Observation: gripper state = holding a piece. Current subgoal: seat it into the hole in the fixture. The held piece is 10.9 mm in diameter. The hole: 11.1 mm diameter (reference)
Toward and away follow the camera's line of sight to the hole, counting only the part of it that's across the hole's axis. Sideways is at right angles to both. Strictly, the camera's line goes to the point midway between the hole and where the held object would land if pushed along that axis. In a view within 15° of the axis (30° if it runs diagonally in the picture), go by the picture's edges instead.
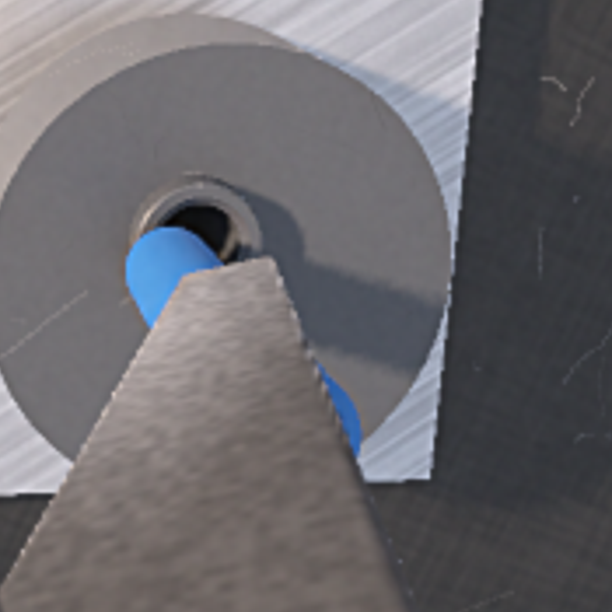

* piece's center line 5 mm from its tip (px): x=172, y=275
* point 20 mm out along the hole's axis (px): x=233, y=298
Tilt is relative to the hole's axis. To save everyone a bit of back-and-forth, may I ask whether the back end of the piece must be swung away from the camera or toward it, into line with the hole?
Away
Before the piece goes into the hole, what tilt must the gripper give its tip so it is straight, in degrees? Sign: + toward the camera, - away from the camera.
+6°
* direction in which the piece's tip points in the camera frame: [-0.21, -0.07, 0.98]
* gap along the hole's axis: 2.2 mm
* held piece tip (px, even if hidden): x=167, y=267
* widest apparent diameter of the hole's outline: 87 px
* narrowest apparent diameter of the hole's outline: 81 px
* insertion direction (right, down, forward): [-0.23, -0.18, 0.96]
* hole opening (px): x=200, y=248
